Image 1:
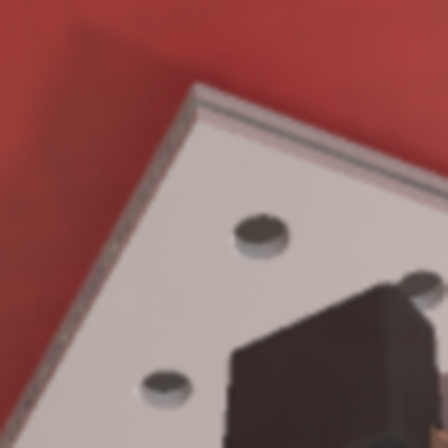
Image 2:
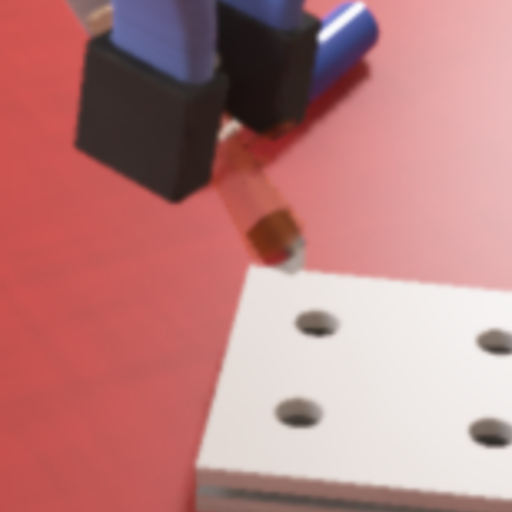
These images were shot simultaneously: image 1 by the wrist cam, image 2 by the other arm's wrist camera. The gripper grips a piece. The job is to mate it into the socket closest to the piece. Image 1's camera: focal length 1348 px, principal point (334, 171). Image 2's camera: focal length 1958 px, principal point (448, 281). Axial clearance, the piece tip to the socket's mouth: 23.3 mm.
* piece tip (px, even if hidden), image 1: (296, 365)
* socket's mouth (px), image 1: (260, 238)
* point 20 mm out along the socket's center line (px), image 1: (274, 350)
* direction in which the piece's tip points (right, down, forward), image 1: [-0.43, -0.10, 0.90]
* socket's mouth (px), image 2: (299, 412)
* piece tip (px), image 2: (296, 269)
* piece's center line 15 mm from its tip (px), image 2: (240, 181)
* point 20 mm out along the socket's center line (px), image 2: (305, 297)
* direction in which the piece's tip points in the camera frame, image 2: [0.48, 0.79, 0.38]
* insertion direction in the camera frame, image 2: [-0.08, 0.84, 0.54]
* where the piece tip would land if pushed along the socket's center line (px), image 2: (290, 404)
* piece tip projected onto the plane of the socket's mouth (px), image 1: (278, 233)
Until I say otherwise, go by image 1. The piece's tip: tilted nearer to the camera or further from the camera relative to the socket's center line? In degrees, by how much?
further, 27 deg
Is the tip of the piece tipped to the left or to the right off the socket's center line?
left
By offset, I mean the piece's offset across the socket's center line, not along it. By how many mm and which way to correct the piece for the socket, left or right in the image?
2.2 mm left
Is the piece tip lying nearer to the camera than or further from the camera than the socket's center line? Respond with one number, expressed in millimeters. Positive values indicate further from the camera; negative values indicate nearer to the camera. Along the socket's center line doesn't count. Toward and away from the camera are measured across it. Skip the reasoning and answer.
-0.4
